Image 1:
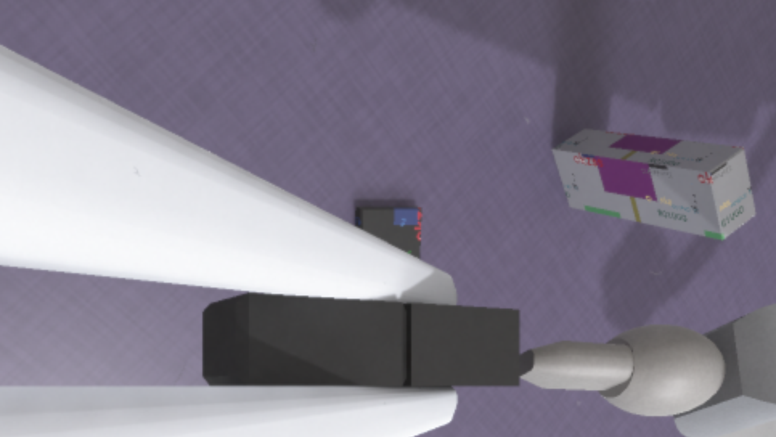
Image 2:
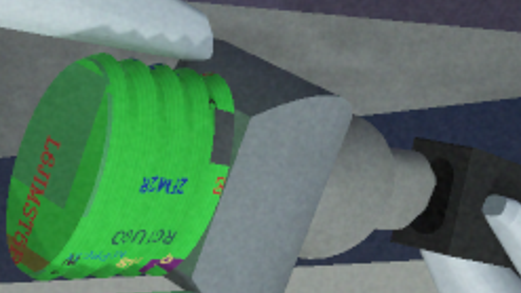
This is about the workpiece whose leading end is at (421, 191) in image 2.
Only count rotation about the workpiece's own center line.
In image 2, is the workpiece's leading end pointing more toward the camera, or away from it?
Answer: Away
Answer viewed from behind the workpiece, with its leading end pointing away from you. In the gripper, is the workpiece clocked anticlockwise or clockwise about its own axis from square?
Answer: Clockwise
